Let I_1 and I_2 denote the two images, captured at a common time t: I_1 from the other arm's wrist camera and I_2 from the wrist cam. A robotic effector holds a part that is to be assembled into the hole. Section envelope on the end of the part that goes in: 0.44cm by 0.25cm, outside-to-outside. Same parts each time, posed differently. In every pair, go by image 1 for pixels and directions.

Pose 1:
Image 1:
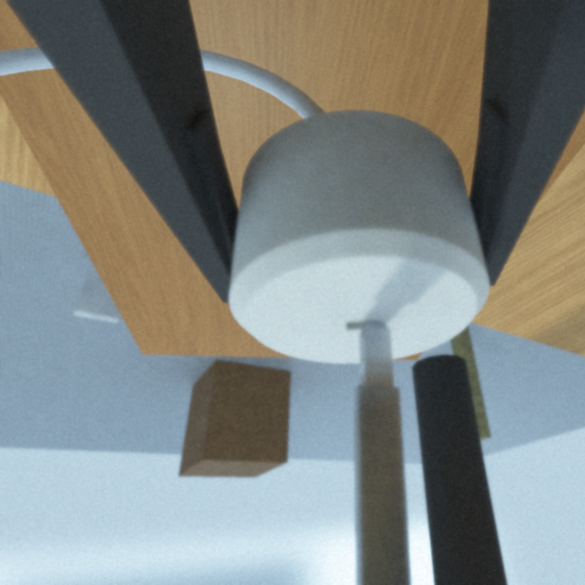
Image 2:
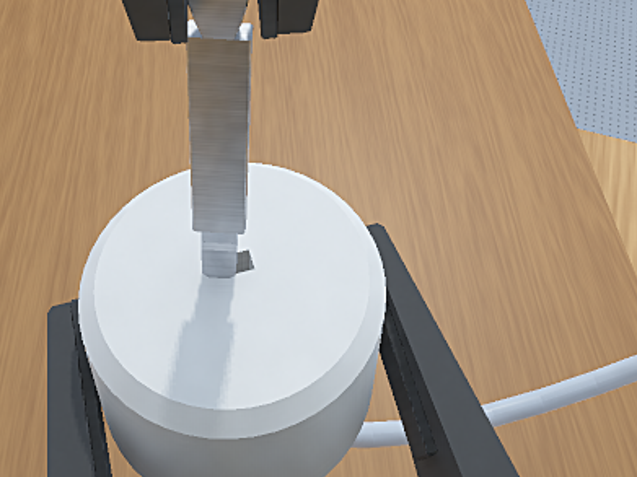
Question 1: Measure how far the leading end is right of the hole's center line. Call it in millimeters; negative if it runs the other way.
+2.2
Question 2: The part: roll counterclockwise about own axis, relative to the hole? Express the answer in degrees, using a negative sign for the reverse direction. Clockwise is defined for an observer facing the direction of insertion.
-19
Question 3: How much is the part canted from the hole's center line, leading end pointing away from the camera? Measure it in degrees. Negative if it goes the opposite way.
+1
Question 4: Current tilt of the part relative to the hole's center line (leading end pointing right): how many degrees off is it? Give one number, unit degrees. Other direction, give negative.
+2
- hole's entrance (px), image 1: (361, 325)
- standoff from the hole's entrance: 0.2 mm

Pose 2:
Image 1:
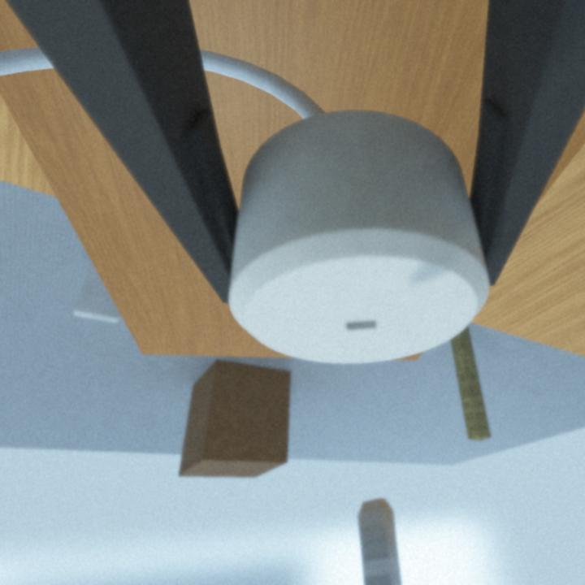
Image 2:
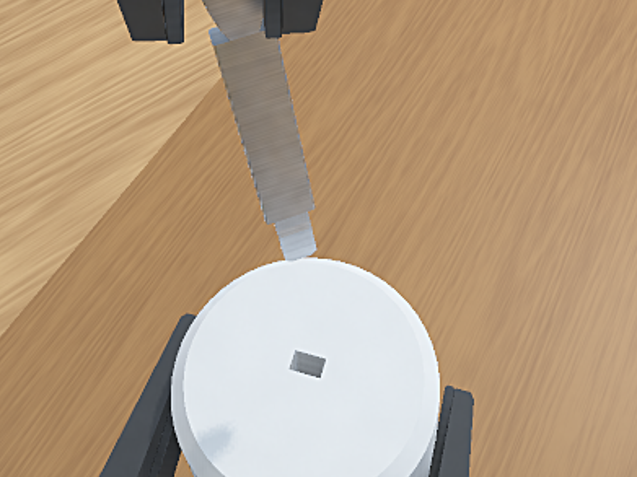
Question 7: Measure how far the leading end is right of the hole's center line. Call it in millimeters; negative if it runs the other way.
+0.2
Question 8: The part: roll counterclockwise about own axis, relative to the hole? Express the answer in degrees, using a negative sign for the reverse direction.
+34
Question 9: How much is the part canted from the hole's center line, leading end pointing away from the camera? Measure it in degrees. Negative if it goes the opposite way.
+2
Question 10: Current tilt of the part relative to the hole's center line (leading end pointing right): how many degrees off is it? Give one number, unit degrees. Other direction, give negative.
-3
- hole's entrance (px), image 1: (361, 325)
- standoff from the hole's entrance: 25.7 mm

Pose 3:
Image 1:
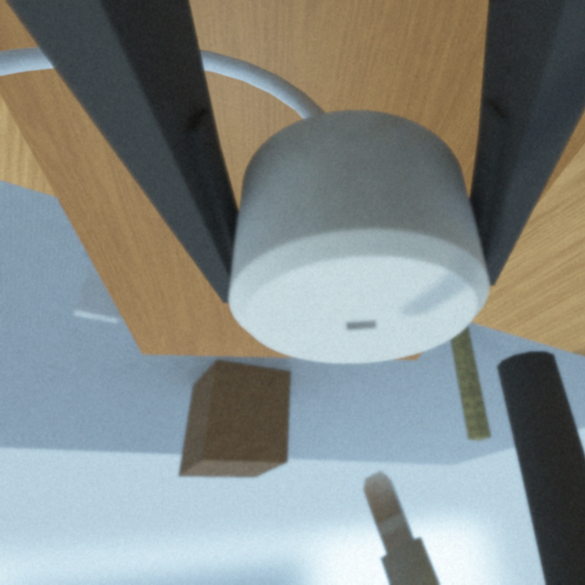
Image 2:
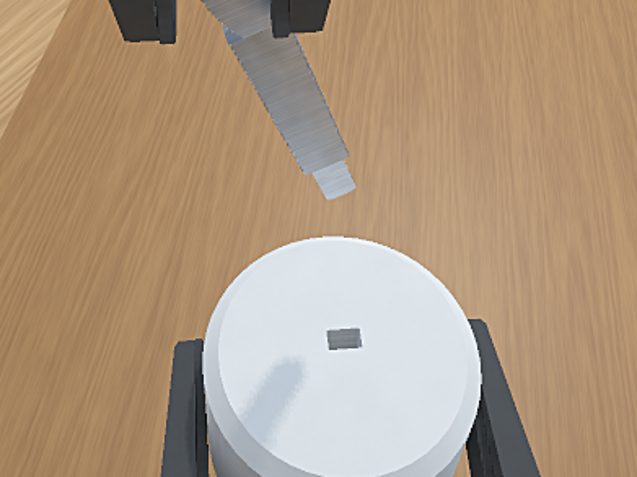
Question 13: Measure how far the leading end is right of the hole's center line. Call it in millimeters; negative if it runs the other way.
+0.5
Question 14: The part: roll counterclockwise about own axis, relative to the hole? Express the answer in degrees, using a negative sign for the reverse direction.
+12
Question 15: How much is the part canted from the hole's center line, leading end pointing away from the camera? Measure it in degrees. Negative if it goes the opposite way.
+13
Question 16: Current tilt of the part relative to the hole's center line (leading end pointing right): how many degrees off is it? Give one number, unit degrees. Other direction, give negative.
-17
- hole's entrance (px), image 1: (361, 325)
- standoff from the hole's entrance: 21.7 mm

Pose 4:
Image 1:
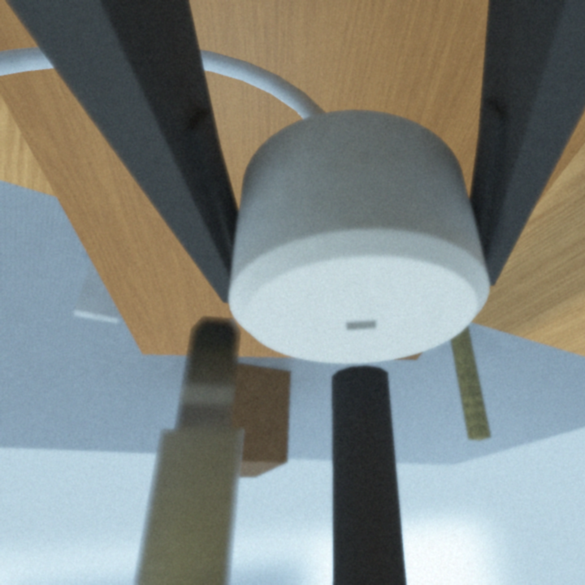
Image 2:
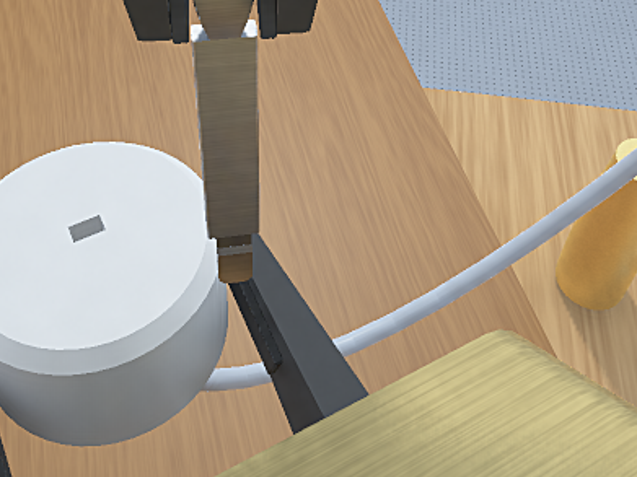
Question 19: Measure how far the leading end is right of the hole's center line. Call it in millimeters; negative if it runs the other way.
-17.7
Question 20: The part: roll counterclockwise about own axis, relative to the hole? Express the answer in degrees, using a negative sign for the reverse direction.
-19
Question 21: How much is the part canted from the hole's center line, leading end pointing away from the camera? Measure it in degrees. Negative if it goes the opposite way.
0
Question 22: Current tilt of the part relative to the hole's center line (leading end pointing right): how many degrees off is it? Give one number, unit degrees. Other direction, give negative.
0
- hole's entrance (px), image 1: (361, 325)
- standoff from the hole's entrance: 10.0 mm

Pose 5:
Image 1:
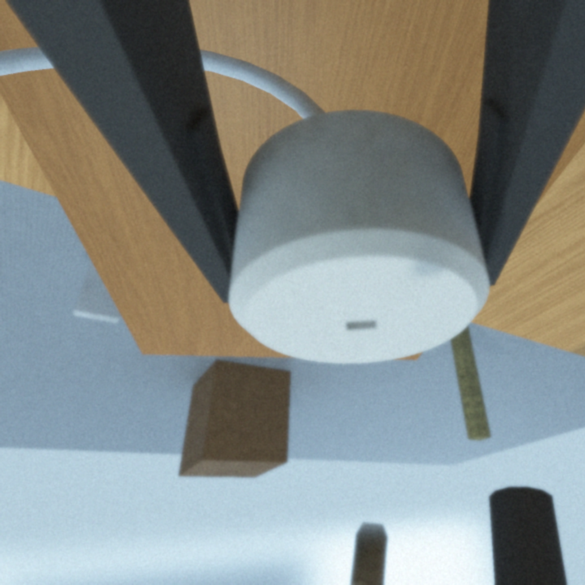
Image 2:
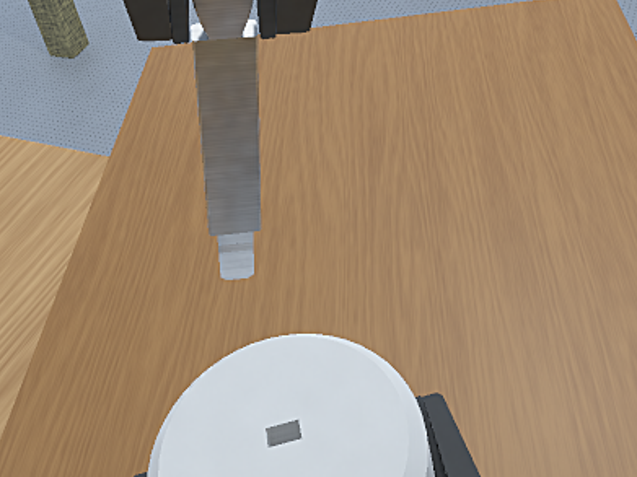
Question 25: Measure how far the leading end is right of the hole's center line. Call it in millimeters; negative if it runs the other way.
-0.1
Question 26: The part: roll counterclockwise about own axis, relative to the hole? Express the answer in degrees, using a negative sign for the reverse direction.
-2
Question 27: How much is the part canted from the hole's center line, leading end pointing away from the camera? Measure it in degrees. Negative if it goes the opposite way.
+13
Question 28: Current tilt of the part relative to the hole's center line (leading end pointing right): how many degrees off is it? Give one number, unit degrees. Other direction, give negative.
+10
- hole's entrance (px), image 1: (361, 325)
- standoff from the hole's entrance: 28.7 mm

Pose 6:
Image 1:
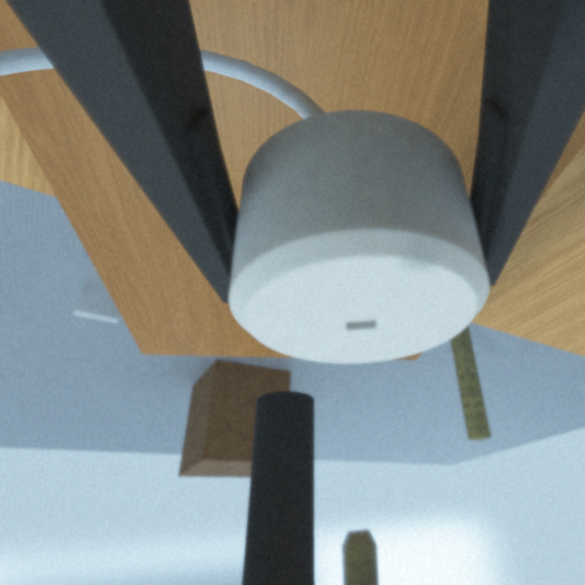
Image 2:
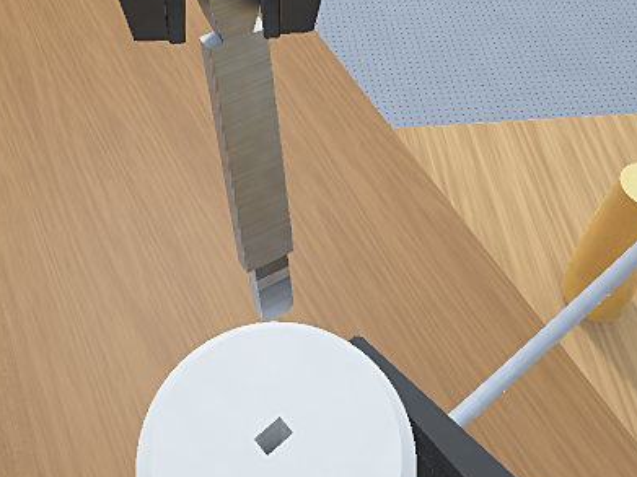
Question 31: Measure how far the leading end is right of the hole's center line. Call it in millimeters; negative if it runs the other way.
-2.0
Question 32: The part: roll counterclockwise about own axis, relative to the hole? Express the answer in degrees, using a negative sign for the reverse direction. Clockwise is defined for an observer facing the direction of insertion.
-12
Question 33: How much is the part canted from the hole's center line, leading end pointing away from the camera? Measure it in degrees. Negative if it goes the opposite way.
-9
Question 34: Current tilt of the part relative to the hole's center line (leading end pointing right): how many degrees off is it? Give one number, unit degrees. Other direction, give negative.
+1
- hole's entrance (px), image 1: (361, 325)
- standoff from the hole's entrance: 29.3 mm
